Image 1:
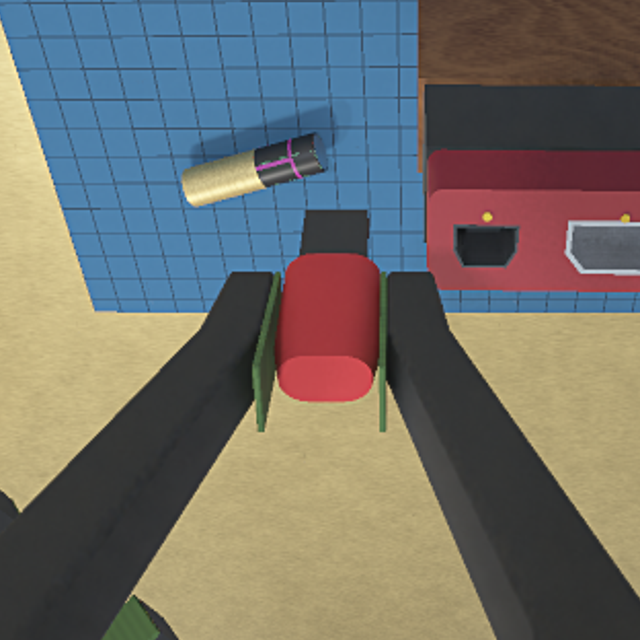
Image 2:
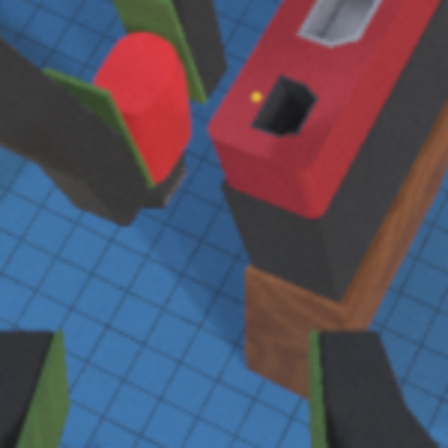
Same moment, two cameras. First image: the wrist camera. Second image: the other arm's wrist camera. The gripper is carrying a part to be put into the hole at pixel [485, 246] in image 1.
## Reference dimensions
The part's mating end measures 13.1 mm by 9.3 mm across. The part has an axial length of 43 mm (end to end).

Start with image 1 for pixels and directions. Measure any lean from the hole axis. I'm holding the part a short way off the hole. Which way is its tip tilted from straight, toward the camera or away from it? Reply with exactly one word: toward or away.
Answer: toward

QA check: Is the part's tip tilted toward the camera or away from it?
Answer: The tip is tilted 9.5° toward the camera.

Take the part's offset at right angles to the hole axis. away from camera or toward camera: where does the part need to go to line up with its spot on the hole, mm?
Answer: away from camera, 11.9 mm

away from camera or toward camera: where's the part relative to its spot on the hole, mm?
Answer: toward camera, 11.9 mm

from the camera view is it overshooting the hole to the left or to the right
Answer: to the left

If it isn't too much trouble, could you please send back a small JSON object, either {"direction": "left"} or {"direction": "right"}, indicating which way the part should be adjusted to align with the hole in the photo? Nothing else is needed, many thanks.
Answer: {"direction": "right"}
